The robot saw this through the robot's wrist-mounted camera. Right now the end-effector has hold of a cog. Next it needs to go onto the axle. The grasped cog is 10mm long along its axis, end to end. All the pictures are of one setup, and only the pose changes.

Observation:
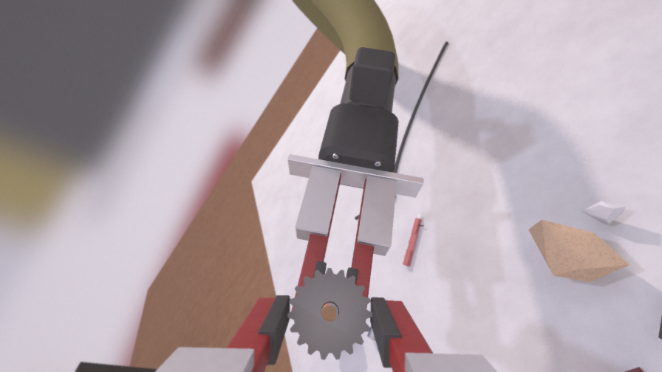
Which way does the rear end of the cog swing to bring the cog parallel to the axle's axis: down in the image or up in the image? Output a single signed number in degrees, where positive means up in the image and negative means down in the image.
-4

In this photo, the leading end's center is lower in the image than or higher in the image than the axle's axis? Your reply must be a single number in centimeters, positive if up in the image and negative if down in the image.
0.12

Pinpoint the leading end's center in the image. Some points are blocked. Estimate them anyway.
(329, 312)

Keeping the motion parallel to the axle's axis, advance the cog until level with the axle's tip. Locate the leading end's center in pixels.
(329, 311)

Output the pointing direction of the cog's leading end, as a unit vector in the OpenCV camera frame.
[0.00, 0.44, 0.90]

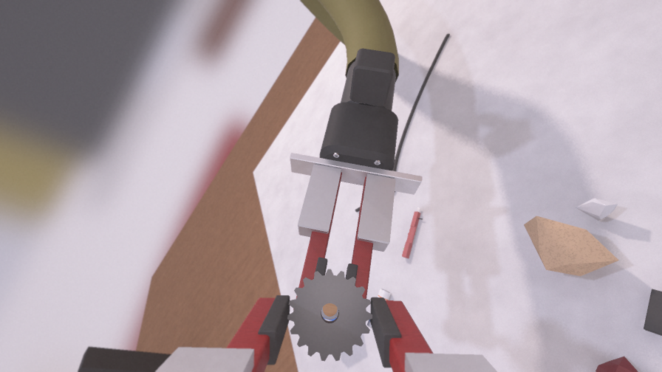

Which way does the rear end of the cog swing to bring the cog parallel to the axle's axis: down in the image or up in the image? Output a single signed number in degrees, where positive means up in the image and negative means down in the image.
0

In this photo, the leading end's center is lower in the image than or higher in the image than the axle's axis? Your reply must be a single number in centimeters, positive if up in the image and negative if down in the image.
0.01

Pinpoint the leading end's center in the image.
(329, 311)

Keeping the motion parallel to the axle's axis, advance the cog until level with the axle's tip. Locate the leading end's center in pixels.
(330, 308)

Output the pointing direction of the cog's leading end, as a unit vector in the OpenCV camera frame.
[0.01, 0.33, 0.94]

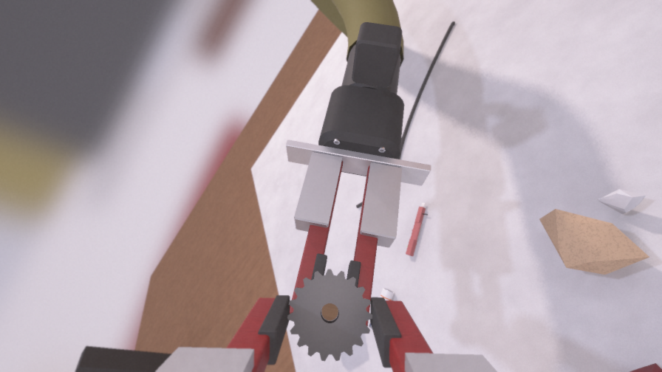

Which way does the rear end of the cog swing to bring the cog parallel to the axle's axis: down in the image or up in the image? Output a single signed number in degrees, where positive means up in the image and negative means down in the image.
0

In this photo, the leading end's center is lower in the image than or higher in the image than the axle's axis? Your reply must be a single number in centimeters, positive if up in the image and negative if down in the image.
0.00

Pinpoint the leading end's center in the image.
(329, 311)

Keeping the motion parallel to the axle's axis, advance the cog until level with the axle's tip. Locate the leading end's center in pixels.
(329, 311)

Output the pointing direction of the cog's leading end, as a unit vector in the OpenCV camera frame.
[0.01, 0.33, 0.94]

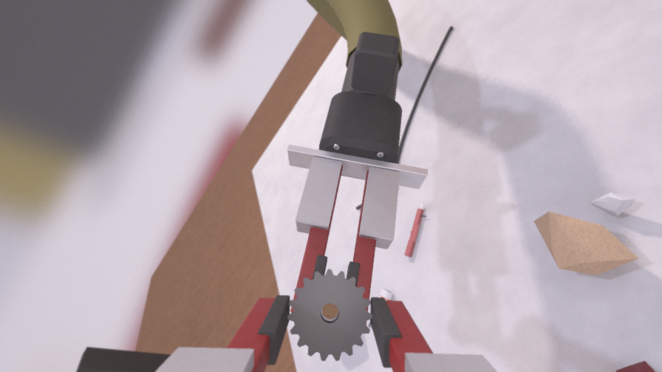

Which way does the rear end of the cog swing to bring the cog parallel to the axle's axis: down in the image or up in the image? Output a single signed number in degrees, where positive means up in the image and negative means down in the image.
0

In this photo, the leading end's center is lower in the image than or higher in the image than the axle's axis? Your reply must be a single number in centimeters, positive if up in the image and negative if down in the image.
0.00

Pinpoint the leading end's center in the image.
(329, 311)

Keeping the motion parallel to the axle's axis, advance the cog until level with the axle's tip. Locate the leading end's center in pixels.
(329, 310)

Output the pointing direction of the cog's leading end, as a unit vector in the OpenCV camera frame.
[0.01, 0.33, 0.94]

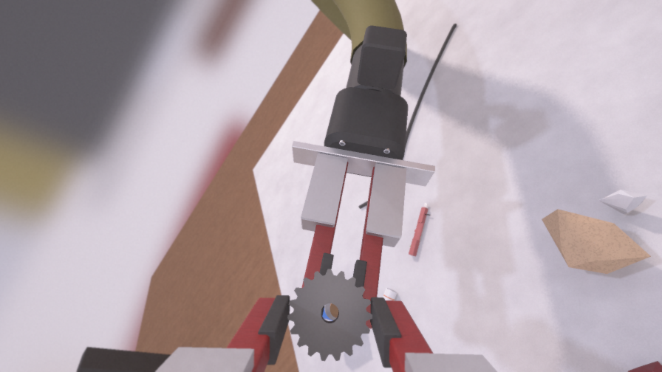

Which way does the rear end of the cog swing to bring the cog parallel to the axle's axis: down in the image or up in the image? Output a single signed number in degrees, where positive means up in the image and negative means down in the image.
0

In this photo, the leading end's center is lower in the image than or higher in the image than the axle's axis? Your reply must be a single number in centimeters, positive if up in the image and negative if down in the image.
-0.08

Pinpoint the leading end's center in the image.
(329, 311)

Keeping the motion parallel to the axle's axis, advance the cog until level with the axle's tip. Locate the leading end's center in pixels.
(329, 310)

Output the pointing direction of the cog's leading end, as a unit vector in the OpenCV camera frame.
[0.01, 0.33, 0.94]

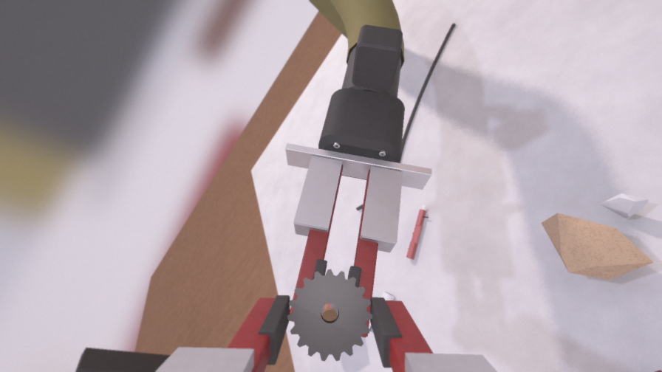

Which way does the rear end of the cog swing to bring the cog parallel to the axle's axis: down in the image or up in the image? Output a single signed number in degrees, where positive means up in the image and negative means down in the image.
0

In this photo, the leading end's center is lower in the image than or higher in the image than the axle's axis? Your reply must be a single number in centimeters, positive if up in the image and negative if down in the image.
0.35

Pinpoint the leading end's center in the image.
(329, 311)

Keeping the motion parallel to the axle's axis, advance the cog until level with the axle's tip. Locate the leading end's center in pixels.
(329, 311)

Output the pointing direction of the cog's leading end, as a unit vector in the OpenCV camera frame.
[0.00, 0.33, 0.94]

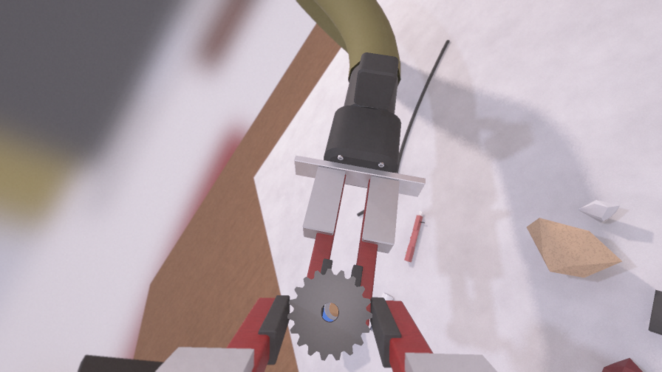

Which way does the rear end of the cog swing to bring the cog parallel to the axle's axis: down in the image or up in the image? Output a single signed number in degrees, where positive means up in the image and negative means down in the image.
-2

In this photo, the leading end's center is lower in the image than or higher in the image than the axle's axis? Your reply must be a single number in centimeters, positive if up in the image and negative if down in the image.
-0.04

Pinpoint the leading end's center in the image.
(329, 311)

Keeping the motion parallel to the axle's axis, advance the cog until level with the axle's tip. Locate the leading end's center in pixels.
(329, 309)

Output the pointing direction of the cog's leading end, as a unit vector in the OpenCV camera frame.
[0.00, 0.38, 0.92]

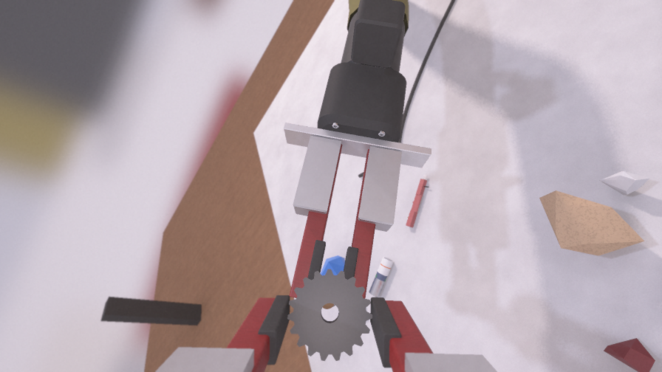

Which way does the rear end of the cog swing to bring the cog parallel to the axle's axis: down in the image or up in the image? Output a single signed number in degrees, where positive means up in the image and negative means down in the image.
-9

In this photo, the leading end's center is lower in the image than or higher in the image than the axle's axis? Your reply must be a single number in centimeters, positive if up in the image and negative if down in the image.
-0.34

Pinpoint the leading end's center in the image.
(330, 311)

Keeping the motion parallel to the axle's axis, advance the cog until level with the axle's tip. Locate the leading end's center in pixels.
(330, 307)

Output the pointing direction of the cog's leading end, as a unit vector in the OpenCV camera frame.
[0.02, 0.34, 0.94]
